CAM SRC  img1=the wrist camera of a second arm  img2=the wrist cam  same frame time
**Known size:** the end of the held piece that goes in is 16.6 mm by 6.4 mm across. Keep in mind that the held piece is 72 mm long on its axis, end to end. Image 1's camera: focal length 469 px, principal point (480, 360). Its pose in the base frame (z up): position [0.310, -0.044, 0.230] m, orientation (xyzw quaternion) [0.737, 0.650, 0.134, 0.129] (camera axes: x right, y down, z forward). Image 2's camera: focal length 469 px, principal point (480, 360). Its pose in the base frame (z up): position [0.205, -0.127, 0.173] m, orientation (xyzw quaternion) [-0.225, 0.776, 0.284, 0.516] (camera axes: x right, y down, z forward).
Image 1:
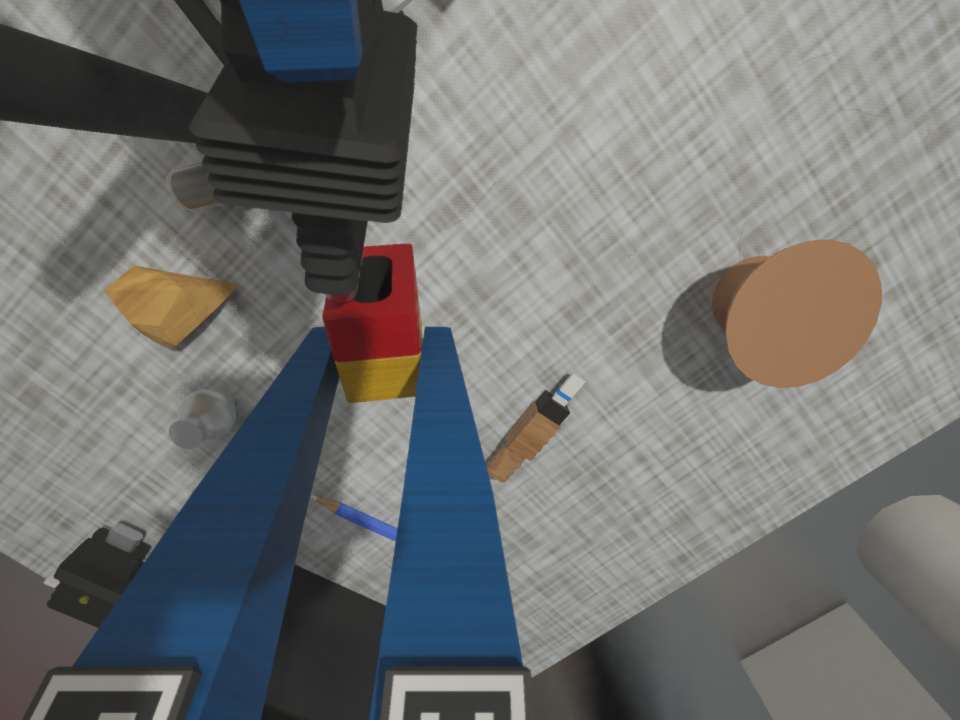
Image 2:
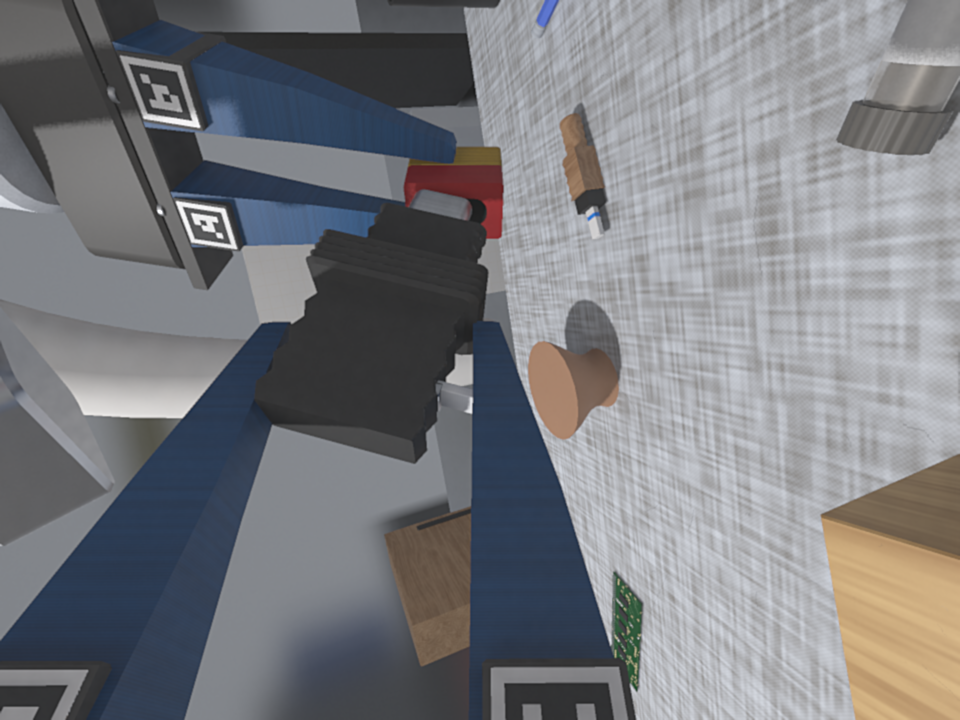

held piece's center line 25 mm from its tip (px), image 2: (415, 265)
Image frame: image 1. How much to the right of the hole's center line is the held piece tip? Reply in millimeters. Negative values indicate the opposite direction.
-5
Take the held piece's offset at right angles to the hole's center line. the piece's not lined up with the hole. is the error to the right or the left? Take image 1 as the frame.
to the left
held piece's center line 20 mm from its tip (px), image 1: (336, 189)
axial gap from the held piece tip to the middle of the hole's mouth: 3 mm
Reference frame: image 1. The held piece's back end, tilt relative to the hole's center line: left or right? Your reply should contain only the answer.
right
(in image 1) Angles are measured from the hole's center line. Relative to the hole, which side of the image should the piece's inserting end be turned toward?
Right
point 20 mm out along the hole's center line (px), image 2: (452, 252)
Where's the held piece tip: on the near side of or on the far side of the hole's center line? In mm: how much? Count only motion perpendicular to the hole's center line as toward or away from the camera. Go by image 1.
2 mm to the near side
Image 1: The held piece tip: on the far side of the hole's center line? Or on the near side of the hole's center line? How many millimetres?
2 mm to the near side
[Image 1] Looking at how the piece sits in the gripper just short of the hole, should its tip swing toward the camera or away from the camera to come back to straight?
Its tip should swing 16° toward the camera.
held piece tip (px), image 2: (443, 202)
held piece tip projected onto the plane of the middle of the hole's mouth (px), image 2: (444, 196)
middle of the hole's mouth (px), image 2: (454, 212)
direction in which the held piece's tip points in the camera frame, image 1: [-0.17, 0.55, 0.82]
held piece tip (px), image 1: (344, 272)
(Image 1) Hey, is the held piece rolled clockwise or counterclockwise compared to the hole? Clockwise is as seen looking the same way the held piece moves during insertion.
clockwise
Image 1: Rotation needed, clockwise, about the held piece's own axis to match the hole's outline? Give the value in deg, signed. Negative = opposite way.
-5
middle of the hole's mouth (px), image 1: (371, 277)
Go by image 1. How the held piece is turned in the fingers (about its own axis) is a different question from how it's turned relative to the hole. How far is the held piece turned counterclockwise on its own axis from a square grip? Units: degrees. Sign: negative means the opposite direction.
-4
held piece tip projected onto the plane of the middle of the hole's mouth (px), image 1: (347, 286)
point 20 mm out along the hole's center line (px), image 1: (354, 185)
